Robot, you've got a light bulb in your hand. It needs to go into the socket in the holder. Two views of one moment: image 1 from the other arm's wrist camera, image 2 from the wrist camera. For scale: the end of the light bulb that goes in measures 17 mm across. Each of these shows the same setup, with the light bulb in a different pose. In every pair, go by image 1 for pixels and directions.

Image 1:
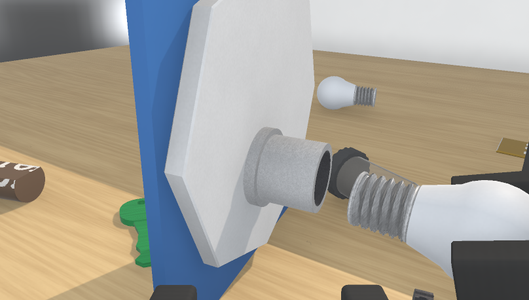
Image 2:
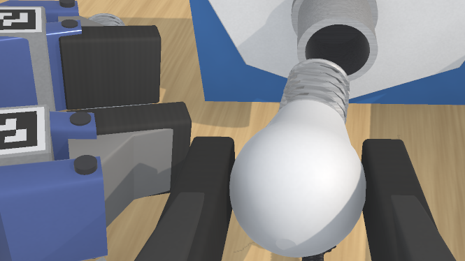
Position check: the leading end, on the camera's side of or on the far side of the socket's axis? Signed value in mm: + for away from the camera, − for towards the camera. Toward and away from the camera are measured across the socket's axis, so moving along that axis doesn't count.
-4.2
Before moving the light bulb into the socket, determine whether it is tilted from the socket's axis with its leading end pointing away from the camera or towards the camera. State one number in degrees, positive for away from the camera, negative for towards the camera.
7
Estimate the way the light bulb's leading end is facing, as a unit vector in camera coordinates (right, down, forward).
[-0.86, -0.22, 0.47]
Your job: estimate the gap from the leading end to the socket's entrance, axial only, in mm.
12.1

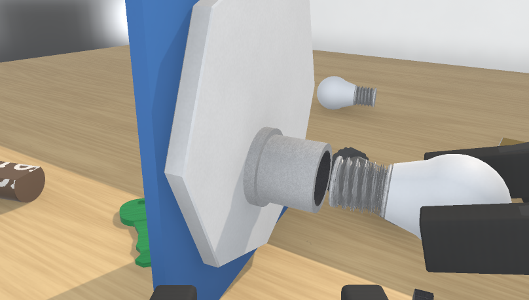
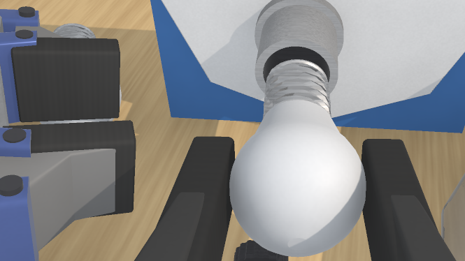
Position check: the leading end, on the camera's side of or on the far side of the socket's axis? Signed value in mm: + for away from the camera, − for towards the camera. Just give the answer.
0.4
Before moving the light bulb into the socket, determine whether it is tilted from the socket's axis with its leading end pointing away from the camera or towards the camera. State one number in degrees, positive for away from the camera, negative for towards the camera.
-3
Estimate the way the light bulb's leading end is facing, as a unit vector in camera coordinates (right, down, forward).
[-0.94, -0.16, 0.31]
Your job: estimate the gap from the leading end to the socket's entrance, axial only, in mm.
3.6
